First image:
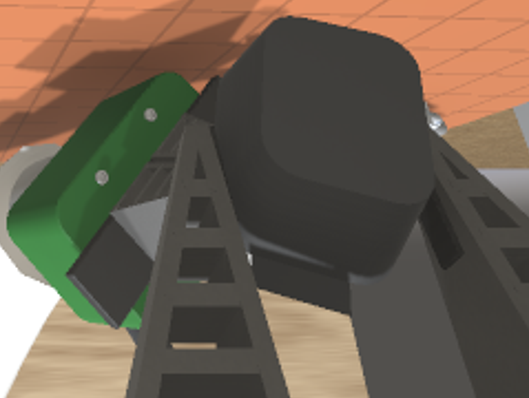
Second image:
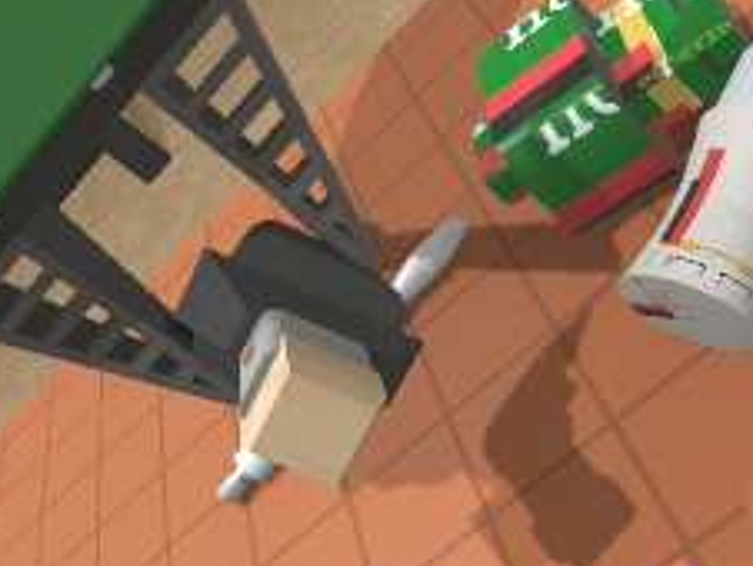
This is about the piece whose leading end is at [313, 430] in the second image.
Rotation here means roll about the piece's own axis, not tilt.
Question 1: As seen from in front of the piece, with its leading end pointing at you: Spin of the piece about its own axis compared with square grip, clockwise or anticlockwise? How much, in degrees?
anticlockwise, 16 deg
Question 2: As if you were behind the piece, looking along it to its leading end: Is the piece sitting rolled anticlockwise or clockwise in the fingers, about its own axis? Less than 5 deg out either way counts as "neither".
clockwise
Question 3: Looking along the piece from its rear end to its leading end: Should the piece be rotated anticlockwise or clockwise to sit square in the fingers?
anticlockwise
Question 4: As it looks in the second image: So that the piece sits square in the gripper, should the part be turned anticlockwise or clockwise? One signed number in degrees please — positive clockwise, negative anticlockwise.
16
